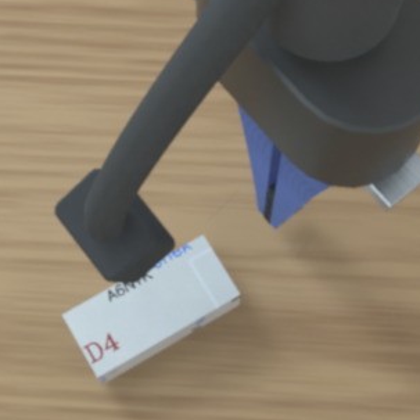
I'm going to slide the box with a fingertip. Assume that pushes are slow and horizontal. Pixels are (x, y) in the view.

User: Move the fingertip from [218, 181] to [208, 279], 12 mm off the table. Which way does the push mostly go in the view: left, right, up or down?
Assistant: down

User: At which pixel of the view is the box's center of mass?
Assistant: [153, 309]

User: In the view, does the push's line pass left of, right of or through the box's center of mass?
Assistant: Right of it

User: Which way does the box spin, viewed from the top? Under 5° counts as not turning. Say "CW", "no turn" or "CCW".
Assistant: CW
